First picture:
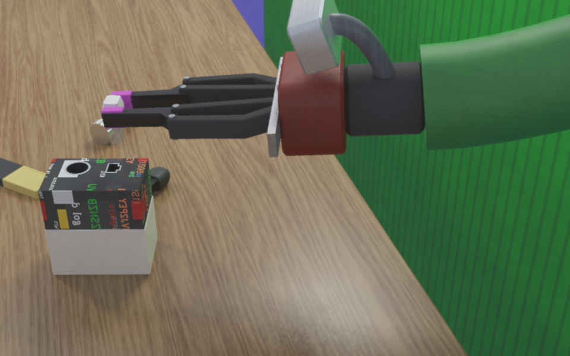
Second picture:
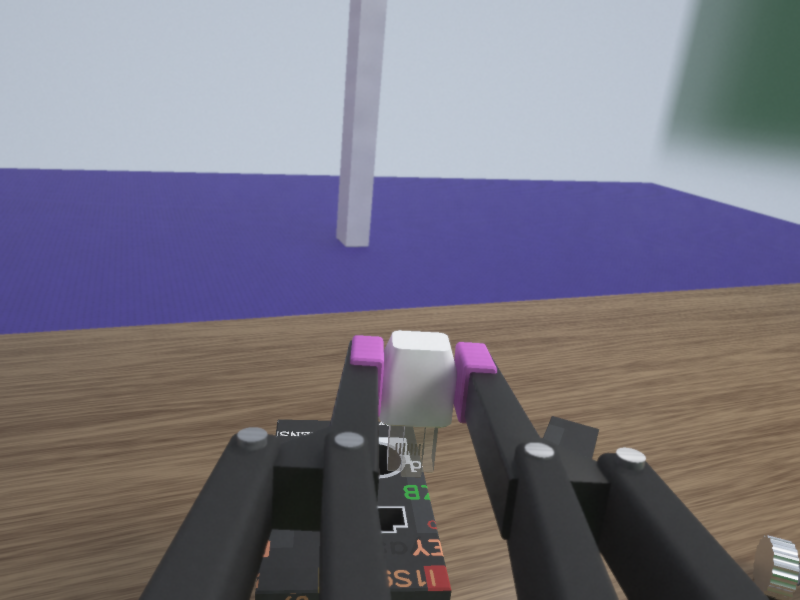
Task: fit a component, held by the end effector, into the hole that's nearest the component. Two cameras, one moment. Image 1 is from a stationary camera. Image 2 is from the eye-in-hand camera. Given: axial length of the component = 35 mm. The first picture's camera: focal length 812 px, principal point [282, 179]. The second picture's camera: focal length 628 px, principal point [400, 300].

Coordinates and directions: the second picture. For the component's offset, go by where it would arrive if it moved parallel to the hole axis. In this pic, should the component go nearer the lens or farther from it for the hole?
Farther
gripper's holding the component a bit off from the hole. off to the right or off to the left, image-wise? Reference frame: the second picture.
to the right
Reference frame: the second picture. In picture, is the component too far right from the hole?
Yes
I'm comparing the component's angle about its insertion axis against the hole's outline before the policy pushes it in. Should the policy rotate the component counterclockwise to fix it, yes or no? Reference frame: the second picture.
Yes.
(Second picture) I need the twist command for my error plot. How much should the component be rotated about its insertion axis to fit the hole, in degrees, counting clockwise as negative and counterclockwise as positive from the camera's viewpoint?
4°
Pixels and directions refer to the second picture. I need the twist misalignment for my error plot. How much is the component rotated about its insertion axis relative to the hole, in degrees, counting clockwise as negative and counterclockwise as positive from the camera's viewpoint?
-4°
